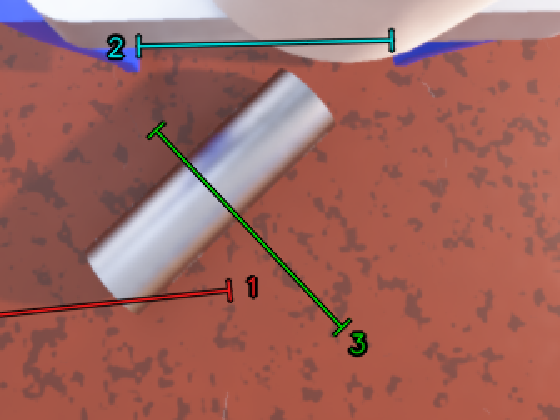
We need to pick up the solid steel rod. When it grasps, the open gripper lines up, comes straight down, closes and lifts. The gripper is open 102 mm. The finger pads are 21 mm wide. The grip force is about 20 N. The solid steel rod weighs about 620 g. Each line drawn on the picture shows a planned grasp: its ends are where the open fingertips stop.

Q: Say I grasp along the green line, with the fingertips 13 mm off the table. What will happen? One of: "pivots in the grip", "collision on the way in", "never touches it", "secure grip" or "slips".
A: secure grip
